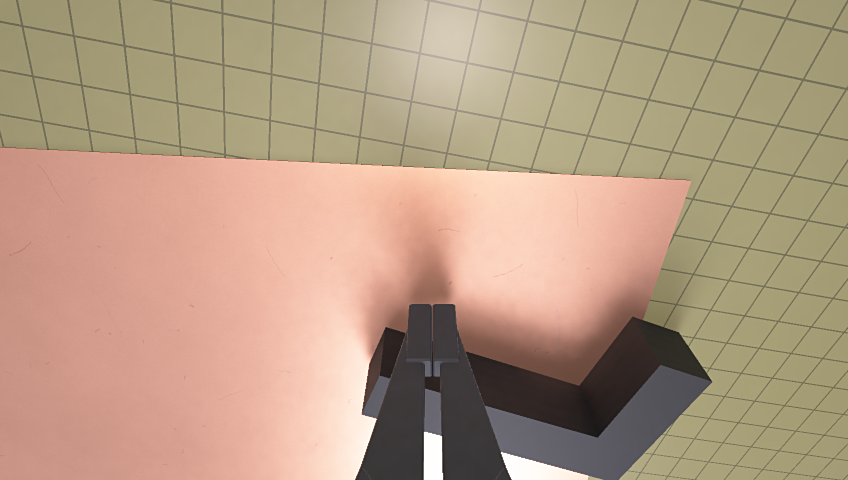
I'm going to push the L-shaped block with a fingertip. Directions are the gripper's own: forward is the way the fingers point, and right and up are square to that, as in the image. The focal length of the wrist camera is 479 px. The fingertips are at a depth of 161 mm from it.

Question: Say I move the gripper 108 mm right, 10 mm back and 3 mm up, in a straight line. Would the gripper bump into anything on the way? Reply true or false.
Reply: false
